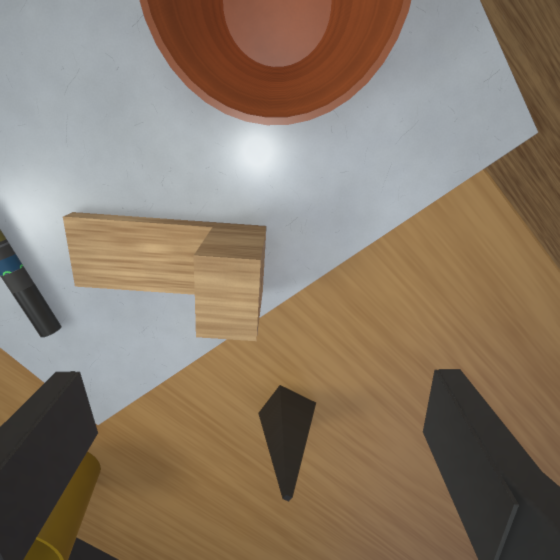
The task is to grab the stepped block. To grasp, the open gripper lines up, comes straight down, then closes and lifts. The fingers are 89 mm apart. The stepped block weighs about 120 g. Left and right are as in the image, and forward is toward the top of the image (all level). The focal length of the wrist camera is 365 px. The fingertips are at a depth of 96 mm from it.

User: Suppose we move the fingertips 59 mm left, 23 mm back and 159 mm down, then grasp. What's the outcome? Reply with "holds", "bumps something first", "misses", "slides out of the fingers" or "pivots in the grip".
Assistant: bumps something first
